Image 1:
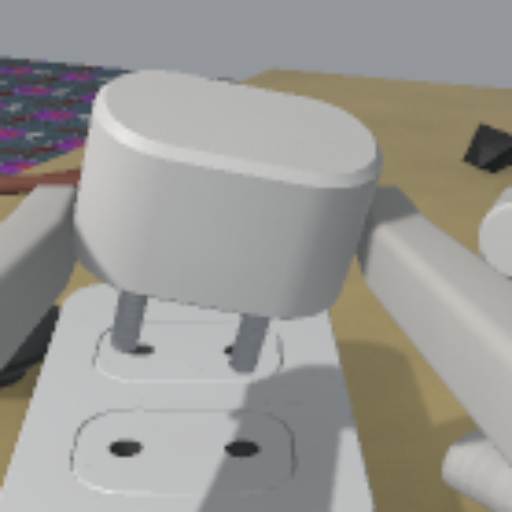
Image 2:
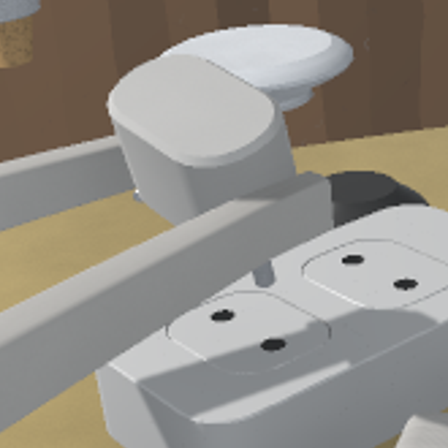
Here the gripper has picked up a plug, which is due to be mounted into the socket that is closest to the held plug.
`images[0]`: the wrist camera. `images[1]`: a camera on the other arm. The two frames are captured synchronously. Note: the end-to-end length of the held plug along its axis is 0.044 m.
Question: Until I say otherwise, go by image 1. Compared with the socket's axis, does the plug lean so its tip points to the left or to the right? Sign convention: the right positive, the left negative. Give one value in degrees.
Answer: -11.1
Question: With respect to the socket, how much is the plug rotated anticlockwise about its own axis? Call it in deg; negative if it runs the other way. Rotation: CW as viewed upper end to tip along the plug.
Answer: 0.0
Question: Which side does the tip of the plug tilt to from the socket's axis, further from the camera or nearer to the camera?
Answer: Further
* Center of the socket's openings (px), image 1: (183, 448)
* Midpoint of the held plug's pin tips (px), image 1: (182, 356)
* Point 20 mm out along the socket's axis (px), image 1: (182, 339)
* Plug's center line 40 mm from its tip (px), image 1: (236, 144)
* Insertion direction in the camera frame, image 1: [0.00, 0.99, 0.14]
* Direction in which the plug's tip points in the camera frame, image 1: [-0.20, 0.89, 0.41]
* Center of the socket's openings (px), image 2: (247, 329)
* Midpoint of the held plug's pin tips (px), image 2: (238, 261)
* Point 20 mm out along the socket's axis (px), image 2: (237, 248)
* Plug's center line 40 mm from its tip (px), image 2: (195, 118)
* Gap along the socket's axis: 17.1 mm
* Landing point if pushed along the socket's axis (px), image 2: (246, 330)
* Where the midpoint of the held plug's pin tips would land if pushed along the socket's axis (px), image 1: (183, 449)
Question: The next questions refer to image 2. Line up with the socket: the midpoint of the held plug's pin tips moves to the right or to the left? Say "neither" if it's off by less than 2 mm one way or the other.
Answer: neither
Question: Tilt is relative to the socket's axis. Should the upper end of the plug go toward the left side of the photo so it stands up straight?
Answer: No
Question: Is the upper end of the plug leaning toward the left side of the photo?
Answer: Yes
